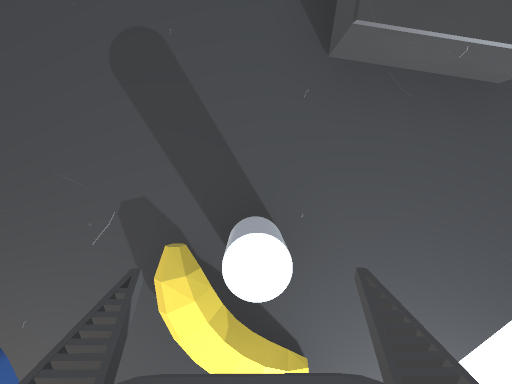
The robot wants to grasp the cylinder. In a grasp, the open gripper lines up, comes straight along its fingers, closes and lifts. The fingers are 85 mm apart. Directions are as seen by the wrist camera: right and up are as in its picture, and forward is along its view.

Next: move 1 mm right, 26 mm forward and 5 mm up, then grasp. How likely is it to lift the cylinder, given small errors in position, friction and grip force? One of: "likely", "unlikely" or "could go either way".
could go either way
